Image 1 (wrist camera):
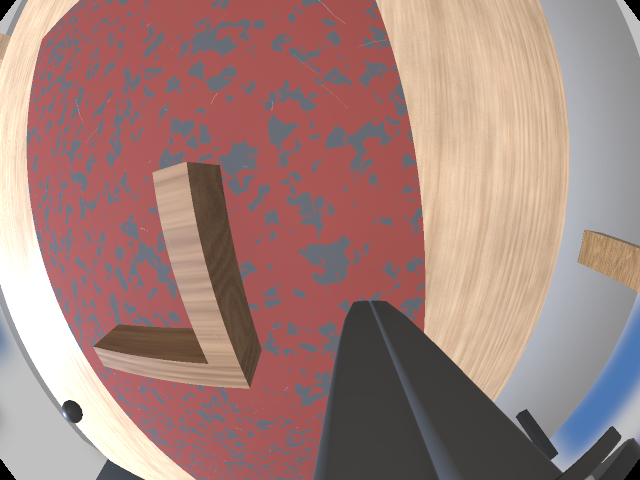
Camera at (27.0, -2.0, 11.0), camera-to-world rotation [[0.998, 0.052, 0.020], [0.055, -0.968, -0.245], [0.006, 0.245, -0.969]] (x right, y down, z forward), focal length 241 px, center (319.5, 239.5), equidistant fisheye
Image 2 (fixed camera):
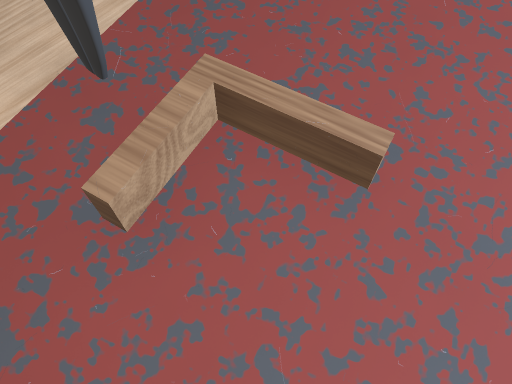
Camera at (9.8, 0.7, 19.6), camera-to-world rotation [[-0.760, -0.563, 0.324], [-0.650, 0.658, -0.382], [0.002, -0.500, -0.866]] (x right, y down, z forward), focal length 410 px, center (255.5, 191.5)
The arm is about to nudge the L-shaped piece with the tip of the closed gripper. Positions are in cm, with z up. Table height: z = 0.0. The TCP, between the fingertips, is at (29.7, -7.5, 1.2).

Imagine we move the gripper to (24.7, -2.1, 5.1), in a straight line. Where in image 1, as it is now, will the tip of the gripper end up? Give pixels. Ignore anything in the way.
(228, 180)

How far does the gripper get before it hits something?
All the way

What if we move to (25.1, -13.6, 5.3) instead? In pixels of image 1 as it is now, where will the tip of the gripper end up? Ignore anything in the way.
(266, 445)

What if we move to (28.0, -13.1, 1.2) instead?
(325, 384)

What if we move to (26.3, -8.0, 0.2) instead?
(297, 300)

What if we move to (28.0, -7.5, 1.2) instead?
(332, 303)
